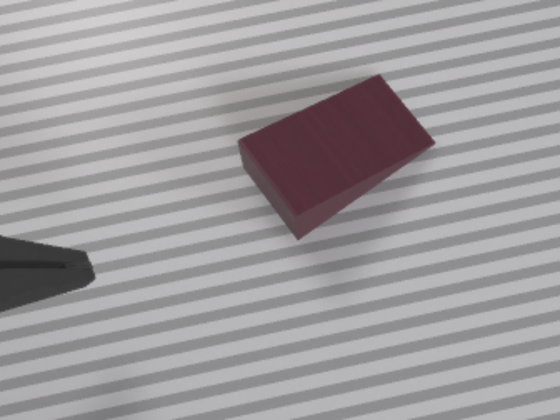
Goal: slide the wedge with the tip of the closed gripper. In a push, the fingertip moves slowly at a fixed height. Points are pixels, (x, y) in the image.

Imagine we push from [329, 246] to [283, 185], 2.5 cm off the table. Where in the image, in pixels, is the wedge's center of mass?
[319, 160]

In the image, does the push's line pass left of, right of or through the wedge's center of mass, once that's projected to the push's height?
Left of it

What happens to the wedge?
It slides, and turns clockwise by about 30° (seen from above).
